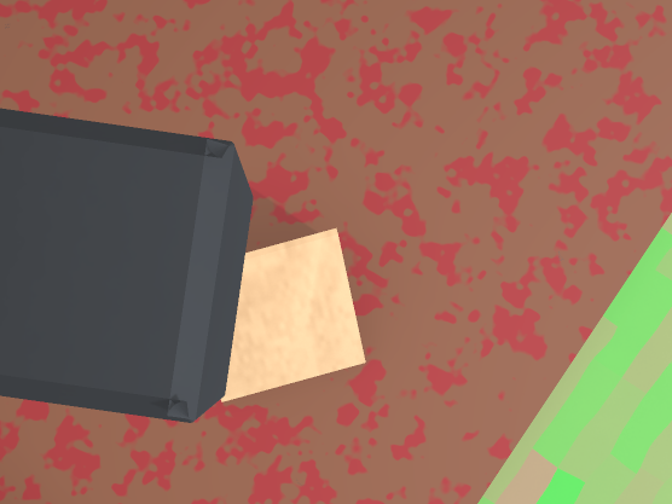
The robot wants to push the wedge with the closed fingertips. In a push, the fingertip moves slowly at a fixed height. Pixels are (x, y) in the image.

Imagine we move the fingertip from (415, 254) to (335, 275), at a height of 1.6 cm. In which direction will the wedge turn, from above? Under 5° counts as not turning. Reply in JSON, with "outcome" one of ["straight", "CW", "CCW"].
{"outcome": "straight"}
